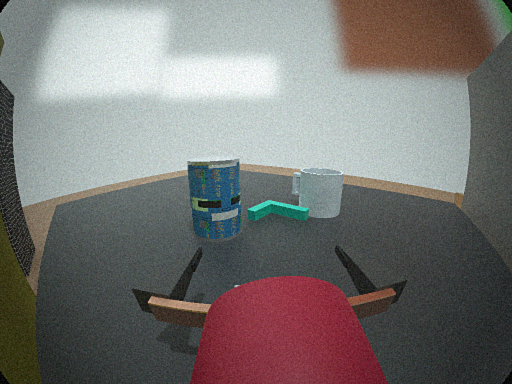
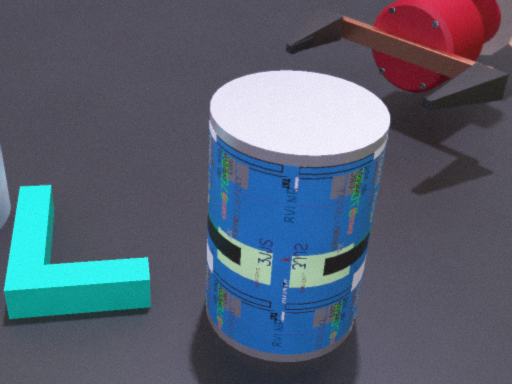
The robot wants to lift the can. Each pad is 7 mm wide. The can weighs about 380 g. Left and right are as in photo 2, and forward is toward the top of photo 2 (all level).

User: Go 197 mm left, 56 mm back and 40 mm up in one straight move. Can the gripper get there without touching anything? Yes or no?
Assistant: Yes
